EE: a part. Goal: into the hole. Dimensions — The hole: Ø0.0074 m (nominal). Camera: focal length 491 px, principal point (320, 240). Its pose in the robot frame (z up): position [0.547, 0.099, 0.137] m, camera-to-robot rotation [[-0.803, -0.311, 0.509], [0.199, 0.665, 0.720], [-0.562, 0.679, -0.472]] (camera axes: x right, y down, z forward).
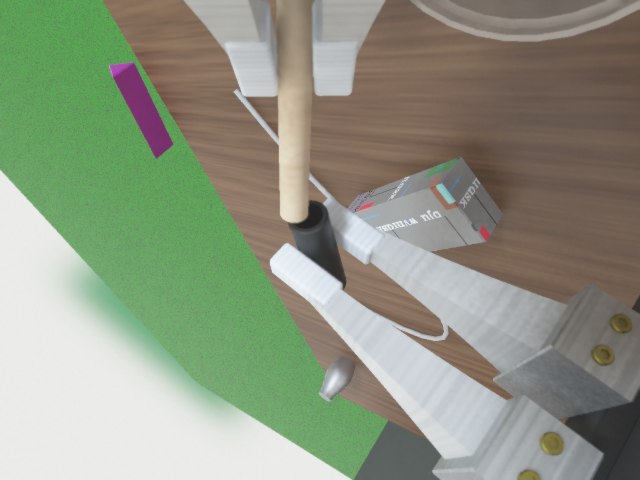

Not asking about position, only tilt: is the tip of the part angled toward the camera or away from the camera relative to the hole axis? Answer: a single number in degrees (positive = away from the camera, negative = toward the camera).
-8

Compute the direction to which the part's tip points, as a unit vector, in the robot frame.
[0.17, 0.97, 0.17]

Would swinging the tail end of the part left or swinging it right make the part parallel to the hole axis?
Left

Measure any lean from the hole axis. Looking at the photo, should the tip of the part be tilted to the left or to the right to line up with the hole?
To the right.

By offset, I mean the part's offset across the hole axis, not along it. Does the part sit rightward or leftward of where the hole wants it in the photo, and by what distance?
Leftward, 2.8 mm

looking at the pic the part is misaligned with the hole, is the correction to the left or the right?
to the right

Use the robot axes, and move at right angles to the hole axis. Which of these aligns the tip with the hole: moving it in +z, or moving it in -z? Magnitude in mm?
1.8 mm -z

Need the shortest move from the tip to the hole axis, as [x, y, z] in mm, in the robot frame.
[-2.2, 0.0, -1.8]

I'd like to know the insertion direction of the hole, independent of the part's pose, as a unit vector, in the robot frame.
[0.11, 0.99, -0.11]

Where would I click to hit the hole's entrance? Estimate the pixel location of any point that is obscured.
(307, 215)

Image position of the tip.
(294, 213)

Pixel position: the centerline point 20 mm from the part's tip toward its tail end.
(294, 139)

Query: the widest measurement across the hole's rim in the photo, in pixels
31

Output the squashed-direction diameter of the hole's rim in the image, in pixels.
25

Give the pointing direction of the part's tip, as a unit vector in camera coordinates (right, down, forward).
[-0.04, 0.71, 0.70]

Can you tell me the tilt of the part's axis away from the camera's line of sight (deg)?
48

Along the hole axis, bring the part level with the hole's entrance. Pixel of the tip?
(295, 217)

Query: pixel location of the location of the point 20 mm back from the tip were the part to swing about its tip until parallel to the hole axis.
(272, 153)
